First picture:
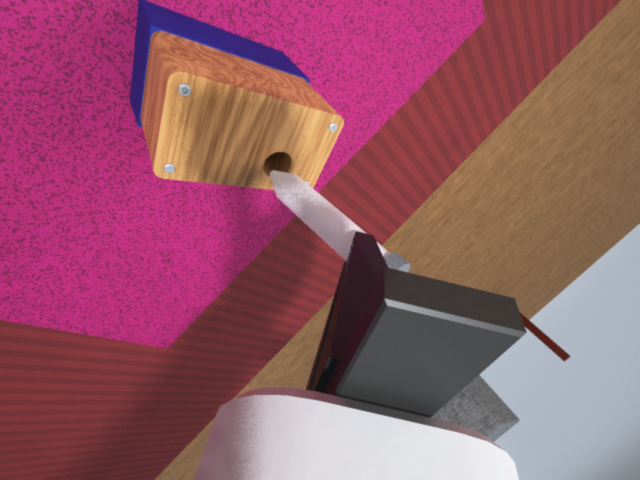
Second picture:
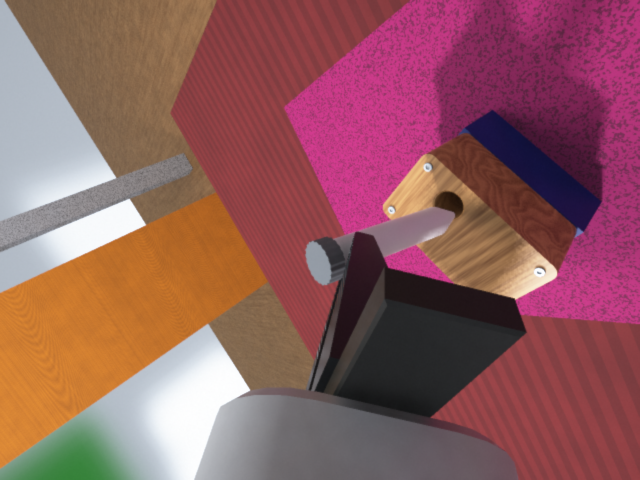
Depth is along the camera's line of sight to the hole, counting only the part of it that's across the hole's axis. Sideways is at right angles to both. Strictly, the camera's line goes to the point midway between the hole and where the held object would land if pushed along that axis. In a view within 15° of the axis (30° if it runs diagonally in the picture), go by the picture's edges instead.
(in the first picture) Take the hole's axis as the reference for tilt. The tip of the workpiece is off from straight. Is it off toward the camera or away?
toward

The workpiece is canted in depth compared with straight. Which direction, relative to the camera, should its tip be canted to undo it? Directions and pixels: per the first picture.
Away from the camera

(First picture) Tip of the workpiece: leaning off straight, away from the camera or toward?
Toward

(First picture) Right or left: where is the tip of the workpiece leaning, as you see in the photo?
left

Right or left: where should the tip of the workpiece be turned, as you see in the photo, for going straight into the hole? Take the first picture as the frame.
right

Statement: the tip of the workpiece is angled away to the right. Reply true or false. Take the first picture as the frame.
false

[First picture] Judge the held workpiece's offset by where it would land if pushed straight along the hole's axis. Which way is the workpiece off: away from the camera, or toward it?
toward

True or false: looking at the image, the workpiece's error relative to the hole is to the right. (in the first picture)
False

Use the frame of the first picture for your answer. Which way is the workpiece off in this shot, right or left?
It's off to the left.

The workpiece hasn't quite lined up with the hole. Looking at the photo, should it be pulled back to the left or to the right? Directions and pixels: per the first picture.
It should be pulled back to the right.
